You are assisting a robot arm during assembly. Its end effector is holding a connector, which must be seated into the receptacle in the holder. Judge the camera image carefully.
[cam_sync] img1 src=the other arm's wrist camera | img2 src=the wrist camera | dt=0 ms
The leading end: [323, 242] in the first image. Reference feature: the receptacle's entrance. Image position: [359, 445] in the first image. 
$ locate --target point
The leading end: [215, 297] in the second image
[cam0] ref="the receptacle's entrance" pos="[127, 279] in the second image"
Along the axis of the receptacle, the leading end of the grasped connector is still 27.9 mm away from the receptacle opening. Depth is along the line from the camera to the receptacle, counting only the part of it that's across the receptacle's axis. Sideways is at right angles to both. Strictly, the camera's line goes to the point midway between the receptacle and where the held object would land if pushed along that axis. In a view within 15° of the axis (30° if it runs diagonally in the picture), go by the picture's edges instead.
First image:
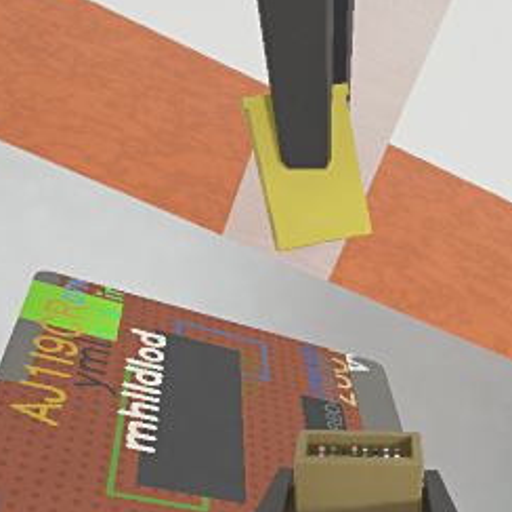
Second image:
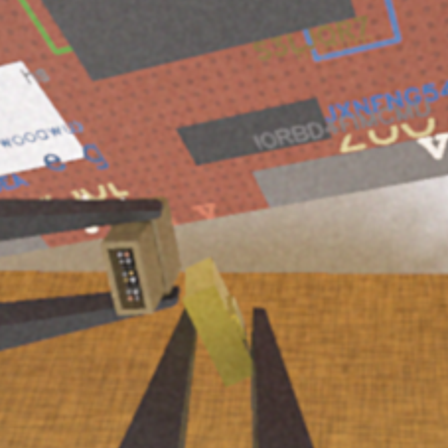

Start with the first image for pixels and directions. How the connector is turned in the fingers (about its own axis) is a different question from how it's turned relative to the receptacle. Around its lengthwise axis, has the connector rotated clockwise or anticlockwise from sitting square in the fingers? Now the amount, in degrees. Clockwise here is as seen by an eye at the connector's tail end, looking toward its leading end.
27 deg anticlockwise

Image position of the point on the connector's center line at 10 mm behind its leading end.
[313, 192]

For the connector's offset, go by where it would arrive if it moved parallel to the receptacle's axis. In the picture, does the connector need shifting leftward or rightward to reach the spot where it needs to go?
It needs shifting rightward.

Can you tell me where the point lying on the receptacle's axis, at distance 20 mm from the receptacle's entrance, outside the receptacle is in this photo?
[362, 349]

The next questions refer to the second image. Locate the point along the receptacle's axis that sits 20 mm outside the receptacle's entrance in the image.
[103, 317]

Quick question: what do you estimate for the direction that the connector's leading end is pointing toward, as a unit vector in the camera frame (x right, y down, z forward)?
[-0.18, -0.20, 0.96]

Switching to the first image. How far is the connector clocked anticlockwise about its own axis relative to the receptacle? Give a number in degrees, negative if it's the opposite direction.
17

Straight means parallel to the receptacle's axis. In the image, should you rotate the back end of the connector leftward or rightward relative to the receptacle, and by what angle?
Rightward, 12°

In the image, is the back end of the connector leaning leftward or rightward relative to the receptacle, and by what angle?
Leftward, 12°

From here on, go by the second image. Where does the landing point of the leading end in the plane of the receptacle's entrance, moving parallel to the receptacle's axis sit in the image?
[235, 245]

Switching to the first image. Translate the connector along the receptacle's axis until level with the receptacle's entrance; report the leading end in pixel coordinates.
[323, 363]

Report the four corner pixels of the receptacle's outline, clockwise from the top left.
[307, 433], [411, 436], [413, 457], [304, 455]

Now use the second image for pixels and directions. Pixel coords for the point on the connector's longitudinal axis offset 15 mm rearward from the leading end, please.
[217, 316]

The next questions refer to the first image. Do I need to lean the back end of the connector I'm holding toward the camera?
Yes.

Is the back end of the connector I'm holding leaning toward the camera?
No.

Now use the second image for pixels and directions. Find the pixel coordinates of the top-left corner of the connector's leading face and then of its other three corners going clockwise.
[185, 268], [211, 256], [244, 326], [219, 337]

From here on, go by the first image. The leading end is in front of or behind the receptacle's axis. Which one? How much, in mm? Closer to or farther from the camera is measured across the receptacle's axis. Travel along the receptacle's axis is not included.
32 mm behind

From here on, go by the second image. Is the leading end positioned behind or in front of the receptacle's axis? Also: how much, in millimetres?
25 mm in front

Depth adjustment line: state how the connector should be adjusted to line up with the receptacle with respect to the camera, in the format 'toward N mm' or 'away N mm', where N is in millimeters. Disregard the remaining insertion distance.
away 25 mm
